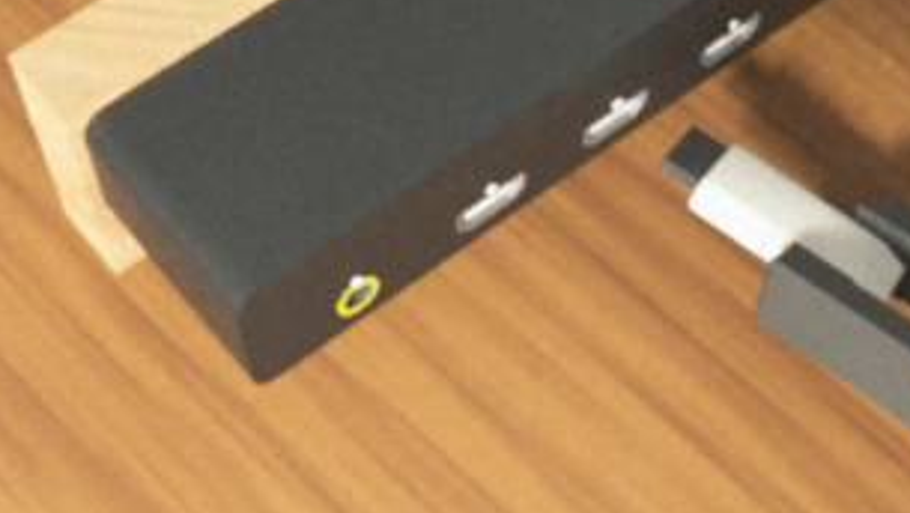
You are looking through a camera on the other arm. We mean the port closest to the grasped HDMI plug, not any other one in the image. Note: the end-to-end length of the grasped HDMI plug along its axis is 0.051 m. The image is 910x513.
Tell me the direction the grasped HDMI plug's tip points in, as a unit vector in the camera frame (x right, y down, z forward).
[-0.81, -0.57, 0.17]
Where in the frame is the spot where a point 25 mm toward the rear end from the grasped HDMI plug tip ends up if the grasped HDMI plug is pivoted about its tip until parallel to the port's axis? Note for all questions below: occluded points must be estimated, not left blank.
(763, 231)
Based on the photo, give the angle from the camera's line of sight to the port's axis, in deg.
66.2
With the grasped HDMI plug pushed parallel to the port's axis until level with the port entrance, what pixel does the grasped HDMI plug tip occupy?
(639, 115)
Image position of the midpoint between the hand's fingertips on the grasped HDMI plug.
(818, 252)
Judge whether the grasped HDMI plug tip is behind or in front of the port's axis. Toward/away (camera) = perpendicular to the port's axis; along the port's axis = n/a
behind
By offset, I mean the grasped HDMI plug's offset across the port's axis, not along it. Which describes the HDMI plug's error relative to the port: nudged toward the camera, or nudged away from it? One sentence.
It's nudged away from the camera.
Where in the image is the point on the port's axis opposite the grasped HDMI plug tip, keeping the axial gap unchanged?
(650, 152)
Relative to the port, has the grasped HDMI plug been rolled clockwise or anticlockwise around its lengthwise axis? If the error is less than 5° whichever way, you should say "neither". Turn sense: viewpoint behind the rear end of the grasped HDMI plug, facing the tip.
clockwise
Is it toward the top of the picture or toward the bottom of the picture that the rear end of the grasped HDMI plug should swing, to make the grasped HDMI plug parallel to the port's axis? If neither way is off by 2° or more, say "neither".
down
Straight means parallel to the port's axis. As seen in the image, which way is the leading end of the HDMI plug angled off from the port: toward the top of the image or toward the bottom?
bottom
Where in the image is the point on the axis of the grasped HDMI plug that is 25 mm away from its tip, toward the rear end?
(780, 219)
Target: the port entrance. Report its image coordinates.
(615, 119)
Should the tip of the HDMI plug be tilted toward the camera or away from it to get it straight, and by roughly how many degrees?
Away from the camera, 14.7°
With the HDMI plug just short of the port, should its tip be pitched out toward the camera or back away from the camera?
Back away from the camera
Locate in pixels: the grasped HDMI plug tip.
(674, 148)
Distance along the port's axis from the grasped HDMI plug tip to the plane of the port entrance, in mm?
10.1 mm
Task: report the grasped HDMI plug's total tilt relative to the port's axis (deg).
17.4
